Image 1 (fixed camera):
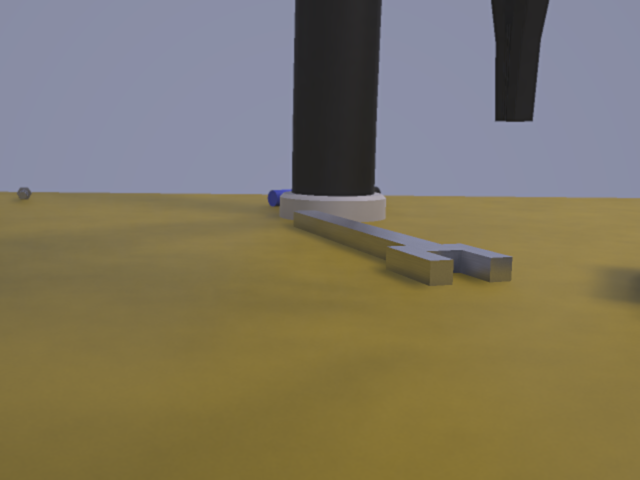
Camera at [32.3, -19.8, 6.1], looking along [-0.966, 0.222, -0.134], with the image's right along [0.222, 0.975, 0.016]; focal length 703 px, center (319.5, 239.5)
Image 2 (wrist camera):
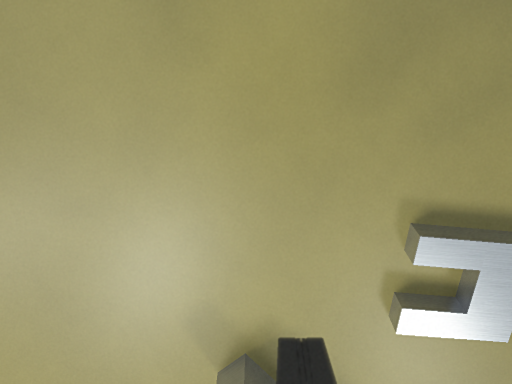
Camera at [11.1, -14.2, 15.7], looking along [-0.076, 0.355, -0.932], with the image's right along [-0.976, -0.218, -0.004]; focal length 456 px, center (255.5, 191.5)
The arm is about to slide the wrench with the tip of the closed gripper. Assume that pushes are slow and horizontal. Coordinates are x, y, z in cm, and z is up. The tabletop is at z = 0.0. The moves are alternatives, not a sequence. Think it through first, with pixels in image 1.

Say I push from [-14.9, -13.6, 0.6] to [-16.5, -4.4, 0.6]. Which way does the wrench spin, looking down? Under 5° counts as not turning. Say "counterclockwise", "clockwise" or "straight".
Center of mass: [374, 240]
Path: [252, 224] to [375, 220]
Looking along the push, its line passes 8.9 cm left of the center of mass.
Pushing on the left turns it clockwise.
Answer: clockwise

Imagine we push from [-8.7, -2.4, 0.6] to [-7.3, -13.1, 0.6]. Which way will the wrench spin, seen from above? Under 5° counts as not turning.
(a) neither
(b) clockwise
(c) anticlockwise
Center of mass: [374, 240]
Path: [443, 234] to [278, 240]
Looking along the push, its line passes 1.1 cm right of the center of mass.
Pushing on the right turns it counterclockwise.
Answer: c

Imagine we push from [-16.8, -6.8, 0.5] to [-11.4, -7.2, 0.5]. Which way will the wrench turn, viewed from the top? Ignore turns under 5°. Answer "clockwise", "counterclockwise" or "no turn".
Center of mass: [374, 240]
Path: [342, 222] to [358, 231]
The line of the push goes through the center of mass.
That leaves almost no lever to turn it.
Answer: no turn
